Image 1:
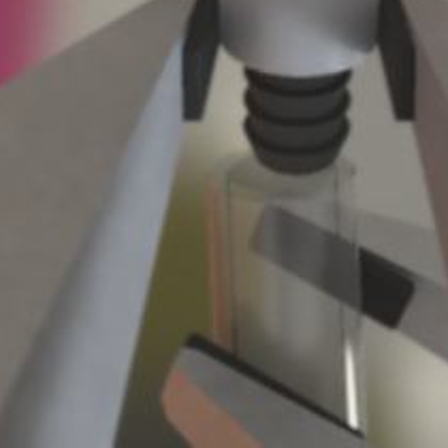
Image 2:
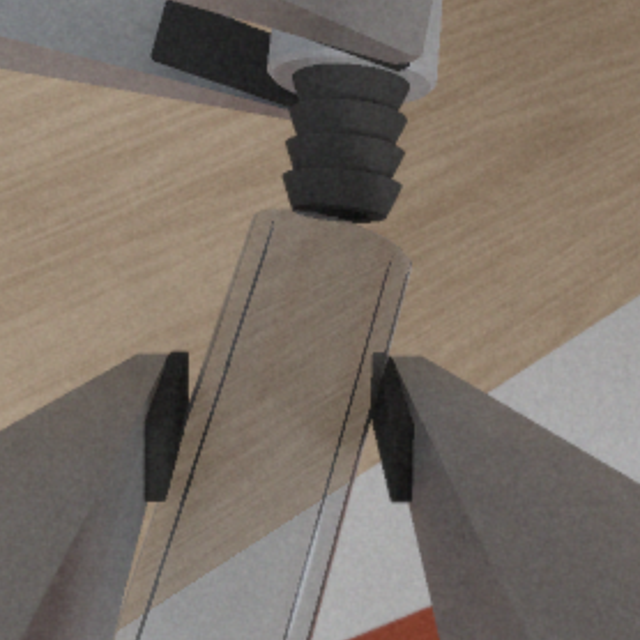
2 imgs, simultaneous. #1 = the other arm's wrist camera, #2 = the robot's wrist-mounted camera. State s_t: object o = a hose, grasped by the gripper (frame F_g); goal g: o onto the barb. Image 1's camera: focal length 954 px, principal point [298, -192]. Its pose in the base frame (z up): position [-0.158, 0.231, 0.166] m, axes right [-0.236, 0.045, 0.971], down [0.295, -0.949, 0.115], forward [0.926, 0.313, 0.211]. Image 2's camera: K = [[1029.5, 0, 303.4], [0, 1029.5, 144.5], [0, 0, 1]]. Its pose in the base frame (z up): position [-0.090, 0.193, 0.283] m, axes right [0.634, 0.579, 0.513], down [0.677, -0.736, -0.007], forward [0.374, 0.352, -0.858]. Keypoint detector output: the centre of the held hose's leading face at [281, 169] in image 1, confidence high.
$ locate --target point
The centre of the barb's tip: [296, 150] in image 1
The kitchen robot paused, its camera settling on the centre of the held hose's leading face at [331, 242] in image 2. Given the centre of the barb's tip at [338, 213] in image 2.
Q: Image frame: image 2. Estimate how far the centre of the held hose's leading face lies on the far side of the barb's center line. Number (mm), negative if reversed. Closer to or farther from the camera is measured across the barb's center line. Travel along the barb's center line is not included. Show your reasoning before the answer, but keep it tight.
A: Image 2: leading end at [331, 242], barb at [338, 213]
Image 1: leading end at [281, 169], barb at [296, 150]
Let g be the gap along the axis, d the offset away from image 2's camera, and s the offset to the right in image 2
s ≈ -0.5 mm
In image 2 it looks 3.0 mm out along the axis: 0.98 g + 0.17 d = 3.0
In image 1 it looks -1.7 mm across the axis (right is positive): -0.92 d + 0.38 s = -1.7
Solving: g = 2.8 mm, d = 1.6 mm
Answer: 1.6

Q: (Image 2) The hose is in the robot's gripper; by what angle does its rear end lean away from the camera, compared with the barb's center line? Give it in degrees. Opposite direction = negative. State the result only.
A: -8

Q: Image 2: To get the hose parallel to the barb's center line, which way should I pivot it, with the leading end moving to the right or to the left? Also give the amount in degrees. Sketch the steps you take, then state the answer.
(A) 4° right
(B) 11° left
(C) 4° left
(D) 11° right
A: Leading end at [331, 242]
30 mm back along its center line: [241, 538]
If it were straight, that would be at [302, 548]
The difference has a component of 60.4 px to the left
At about 10.53 px/mm, that's 60.4 / 10.53 = 5.7 mm
Its rear end leans asin(5.7 / 30) = 11° that way, so its leading end points to the right
Answer: B
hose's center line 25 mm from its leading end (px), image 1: [290, 382]
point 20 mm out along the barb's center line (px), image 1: [293, 296]
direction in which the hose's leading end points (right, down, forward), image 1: [-0.04, -1.00, 0.00]
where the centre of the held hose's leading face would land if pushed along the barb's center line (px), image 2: [334, 216]
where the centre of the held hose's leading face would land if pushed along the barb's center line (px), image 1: [281, 149]
